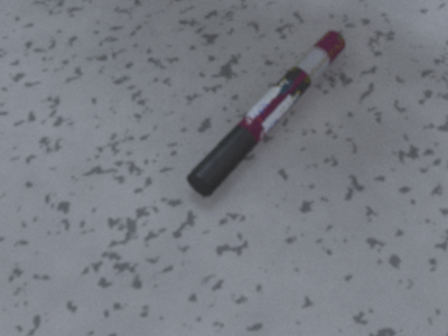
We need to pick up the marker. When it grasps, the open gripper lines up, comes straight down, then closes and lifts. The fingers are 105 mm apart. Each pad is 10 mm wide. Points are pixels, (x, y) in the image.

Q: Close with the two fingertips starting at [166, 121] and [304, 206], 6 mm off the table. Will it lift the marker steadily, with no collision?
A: Yes
